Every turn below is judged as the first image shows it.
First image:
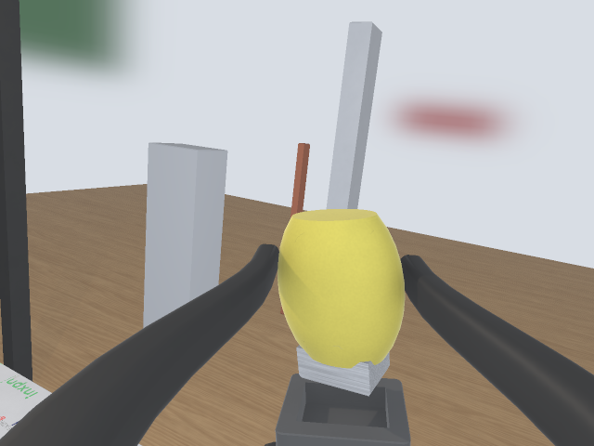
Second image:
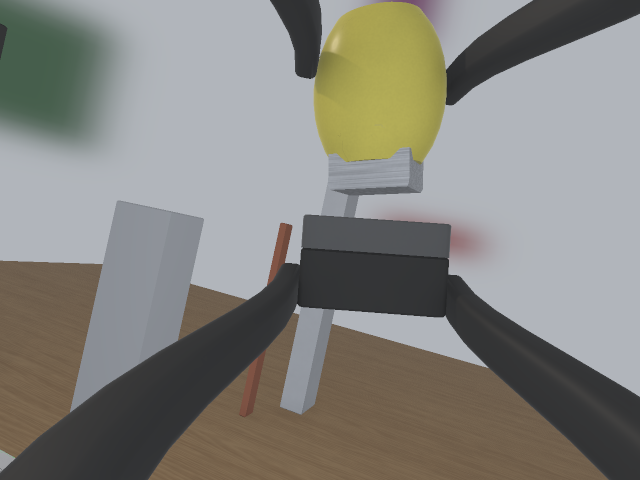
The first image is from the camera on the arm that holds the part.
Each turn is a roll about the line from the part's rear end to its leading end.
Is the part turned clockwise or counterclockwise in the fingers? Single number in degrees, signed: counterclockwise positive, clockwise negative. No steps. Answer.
-29
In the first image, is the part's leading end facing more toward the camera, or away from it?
Away
